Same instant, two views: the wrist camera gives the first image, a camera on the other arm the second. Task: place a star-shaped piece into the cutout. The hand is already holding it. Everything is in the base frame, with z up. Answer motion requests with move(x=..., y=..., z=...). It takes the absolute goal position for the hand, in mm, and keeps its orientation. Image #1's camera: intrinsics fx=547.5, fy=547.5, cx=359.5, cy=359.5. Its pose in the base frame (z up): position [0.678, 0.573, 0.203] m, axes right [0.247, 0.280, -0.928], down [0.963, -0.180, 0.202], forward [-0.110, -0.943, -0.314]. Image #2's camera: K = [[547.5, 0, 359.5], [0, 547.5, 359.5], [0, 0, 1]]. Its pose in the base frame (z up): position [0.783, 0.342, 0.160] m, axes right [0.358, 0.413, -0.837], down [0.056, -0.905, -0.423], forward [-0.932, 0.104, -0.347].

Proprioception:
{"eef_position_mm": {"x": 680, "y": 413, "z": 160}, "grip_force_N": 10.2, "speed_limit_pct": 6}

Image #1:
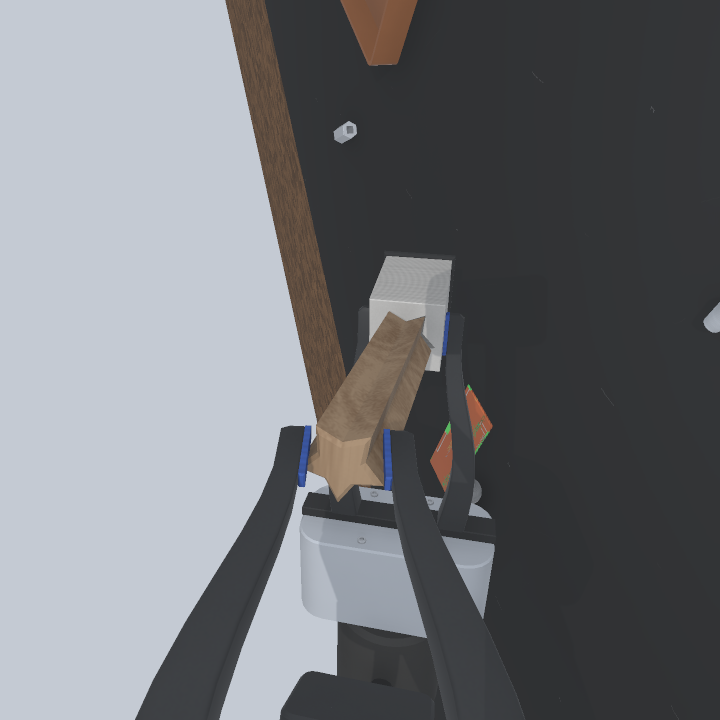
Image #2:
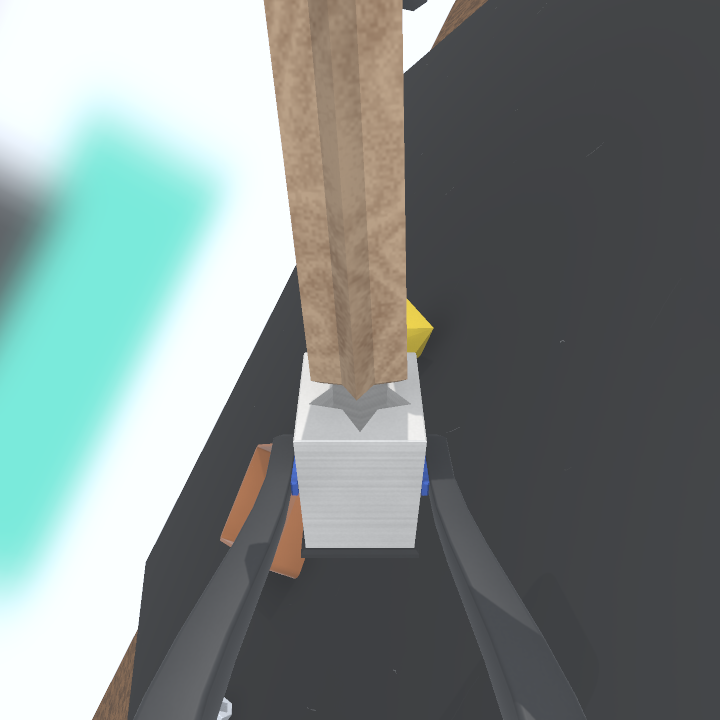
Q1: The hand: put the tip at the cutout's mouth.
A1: move(x=680, y=409, z=158)
